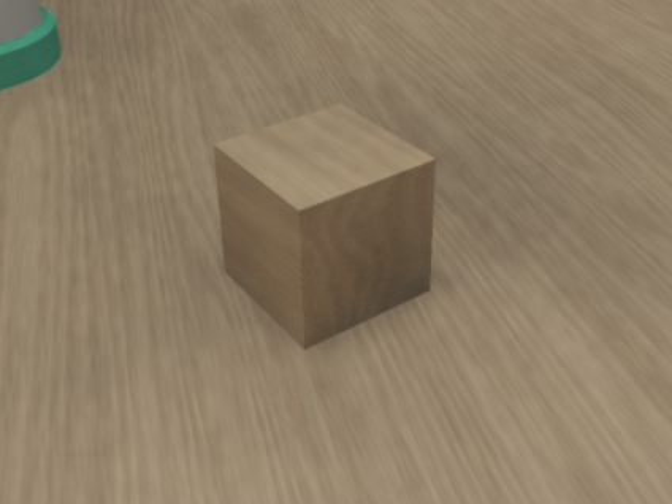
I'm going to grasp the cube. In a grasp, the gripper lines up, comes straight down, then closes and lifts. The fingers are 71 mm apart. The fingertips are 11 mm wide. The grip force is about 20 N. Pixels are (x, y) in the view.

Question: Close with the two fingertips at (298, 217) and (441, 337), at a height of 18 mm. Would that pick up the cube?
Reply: No.
